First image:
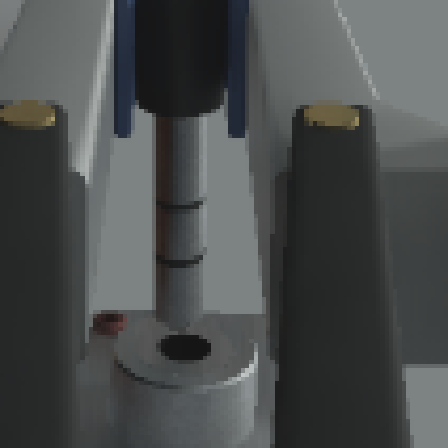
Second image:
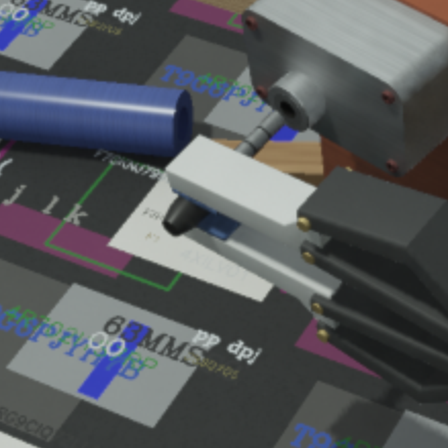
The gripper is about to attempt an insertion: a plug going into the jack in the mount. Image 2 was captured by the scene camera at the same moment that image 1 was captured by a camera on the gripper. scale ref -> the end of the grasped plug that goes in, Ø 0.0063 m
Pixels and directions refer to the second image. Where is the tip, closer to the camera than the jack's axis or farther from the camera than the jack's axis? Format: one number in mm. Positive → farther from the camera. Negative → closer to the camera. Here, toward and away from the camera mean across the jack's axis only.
1.2

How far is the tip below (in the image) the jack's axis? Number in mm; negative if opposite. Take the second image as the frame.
0.1

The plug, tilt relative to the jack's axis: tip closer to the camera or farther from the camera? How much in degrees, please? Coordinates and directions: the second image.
farther, 1°

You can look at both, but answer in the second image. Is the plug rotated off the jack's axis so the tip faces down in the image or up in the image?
up

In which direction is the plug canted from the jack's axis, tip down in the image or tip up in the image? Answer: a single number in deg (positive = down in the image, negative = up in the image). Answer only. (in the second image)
-5
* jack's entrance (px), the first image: (184,348)
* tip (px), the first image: (178,318)
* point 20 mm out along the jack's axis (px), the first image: (192,197)
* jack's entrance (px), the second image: (287,109)
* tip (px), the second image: (279,116)
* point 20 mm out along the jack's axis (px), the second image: (247,142)
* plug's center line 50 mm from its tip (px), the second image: (186,212)
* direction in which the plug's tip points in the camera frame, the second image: [0.58, -0.70, 0.42]
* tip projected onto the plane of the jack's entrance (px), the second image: (286,110)
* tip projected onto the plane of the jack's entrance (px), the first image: (176,345)

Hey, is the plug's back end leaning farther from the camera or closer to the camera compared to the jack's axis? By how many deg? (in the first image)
closer, 5°

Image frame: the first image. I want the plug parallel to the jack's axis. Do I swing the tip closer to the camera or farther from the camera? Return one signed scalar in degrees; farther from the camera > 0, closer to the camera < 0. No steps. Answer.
-5

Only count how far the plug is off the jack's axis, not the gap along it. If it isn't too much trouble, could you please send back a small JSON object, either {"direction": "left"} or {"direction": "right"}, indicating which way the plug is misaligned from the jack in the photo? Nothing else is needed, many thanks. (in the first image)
{"direction": "left"}

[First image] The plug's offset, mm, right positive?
-1.0 mm
